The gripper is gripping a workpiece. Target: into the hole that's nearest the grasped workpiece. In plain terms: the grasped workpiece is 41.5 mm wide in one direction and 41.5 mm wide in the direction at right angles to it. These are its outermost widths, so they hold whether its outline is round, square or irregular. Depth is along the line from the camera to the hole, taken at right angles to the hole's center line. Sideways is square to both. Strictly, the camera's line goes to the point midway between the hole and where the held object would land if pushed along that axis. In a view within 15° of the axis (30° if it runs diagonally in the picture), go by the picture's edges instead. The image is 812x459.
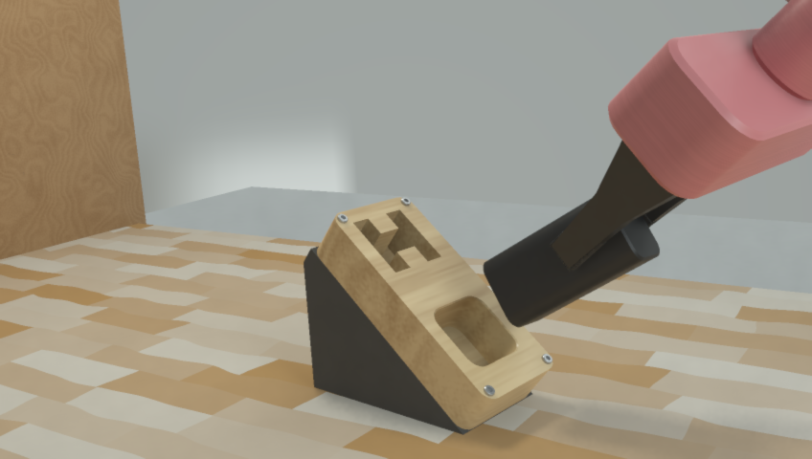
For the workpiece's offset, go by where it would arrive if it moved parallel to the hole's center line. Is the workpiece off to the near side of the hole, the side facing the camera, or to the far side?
far

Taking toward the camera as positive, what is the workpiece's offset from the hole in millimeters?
-20 mm

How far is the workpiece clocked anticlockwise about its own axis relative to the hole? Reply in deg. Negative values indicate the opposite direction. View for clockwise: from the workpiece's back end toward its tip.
0.0

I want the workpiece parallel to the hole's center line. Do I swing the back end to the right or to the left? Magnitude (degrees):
left, 20.6°

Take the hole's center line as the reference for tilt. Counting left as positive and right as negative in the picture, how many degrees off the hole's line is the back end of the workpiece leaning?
-20.6°

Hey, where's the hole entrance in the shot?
[476, 330]

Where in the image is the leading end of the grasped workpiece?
[510, 292]

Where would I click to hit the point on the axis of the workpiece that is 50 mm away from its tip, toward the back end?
[582, 251]

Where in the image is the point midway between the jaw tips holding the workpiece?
[589, 245]

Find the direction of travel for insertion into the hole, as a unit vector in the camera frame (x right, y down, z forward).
[-0.43, 0.69, 0.59]

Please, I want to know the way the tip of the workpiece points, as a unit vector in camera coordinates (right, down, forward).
[-0.73, 0.48, 0.49]

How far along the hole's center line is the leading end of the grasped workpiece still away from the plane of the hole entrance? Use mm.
21 mm

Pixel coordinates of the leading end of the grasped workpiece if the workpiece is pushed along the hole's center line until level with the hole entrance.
[492, 315]

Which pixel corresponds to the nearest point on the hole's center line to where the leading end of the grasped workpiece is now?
[494, 306]

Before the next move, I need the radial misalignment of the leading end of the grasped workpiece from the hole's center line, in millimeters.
20 mm
